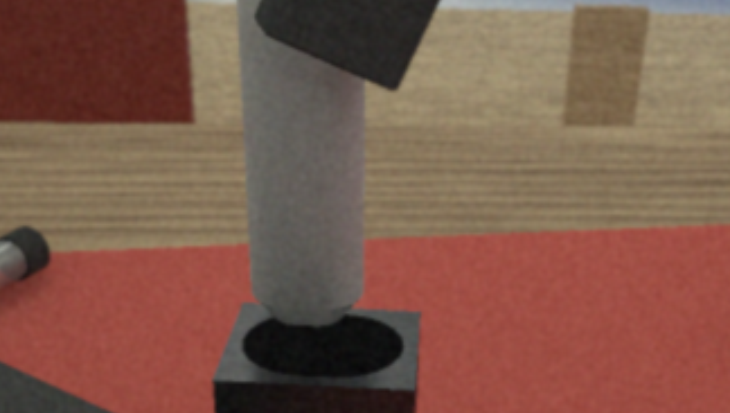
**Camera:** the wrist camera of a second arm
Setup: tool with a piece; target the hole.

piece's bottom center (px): (308, 313)
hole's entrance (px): (323, 343)
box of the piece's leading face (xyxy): [274, 302, 341, 325]
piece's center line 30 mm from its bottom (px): (304, 119)
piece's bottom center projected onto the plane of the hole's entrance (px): (308, 314)
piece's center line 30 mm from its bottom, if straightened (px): (304, 119)
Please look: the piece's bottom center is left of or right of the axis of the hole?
left
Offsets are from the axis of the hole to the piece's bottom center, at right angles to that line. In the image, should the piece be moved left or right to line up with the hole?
Right
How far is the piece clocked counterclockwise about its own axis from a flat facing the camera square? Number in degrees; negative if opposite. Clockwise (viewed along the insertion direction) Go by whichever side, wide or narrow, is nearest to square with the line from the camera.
-8
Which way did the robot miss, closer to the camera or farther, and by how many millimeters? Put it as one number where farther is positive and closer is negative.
+8.6 mm
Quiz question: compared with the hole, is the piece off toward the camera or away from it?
Away from it
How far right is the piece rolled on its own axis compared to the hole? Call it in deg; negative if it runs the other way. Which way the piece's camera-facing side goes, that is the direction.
0
